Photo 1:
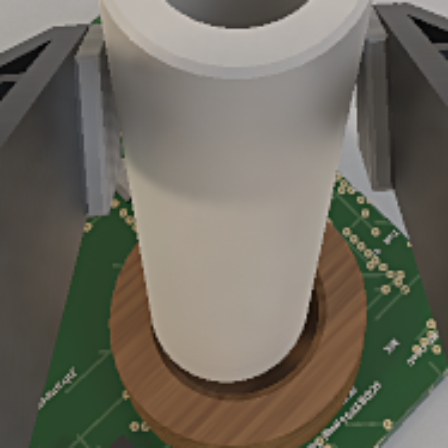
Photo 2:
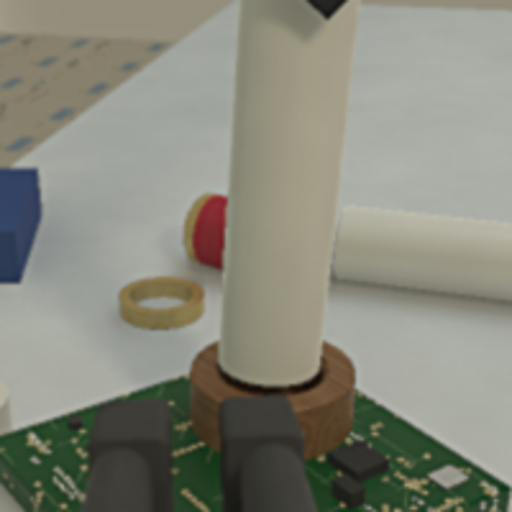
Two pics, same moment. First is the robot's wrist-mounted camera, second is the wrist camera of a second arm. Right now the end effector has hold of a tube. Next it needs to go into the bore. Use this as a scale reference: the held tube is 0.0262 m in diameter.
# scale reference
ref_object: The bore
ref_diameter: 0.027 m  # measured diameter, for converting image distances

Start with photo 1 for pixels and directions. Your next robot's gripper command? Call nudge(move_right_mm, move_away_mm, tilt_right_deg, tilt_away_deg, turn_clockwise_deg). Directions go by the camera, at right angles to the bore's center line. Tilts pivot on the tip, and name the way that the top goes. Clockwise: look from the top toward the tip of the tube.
nudge(1.3, -1.1, -2, 3, 0)
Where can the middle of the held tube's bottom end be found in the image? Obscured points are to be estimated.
(230, 300)
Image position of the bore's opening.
(239, 310)
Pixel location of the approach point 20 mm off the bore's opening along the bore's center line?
(235, 271)
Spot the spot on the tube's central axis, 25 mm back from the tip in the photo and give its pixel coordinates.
(230, 258)
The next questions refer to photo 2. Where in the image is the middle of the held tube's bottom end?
(268, 361)
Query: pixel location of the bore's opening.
(272, 367)
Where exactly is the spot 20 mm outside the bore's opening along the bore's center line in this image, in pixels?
(274, 298)
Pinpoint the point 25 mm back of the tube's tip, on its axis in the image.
(276, 271)
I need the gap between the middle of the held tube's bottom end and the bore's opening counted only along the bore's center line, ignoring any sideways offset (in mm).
3 mm
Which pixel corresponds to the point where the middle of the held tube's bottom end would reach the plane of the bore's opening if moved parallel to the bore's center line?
(268, 370)
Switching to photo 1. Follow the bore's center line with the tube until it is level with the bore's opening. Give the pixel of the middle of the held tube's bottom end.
(230, 305)
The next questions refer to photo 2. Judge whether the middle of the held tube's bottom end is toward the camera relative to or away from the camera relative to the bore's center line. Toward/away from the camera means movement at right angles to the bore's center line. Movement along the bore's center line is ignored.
toward
